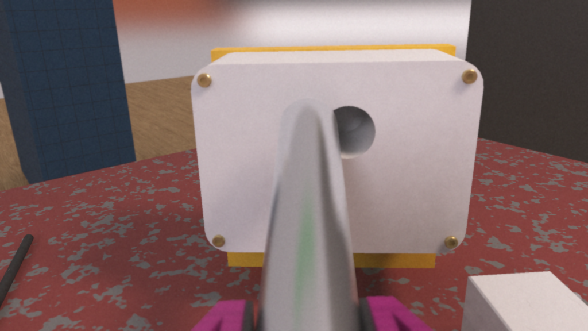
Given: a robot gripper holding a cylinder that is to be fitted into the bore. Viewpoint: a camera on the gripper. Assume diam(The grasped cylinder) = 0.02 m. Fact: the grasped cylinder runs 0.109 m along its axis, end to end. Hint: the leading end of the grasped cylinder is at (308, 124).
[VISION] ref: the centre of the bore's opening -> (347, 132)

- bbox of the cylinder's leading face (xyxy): [280, 98, 336, 149]
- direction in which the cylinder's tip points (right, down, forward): [0.03, -0.53, 0.85]
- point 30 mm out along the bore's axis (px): (354, 159)
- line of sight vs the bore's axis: 16°
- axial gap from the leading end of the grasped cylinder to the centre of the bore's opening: 8.4 mm
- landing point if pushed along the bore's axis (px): (308, 119)

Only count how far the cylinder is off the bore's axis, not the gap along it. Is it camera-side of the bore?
Yes.

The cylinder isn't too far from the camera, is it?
No, it isn't.

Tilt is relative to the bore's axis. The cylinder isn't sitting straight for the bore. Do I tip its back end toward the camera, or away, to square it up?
Toward

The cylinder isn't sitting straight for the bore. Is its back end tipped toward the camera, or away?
Away
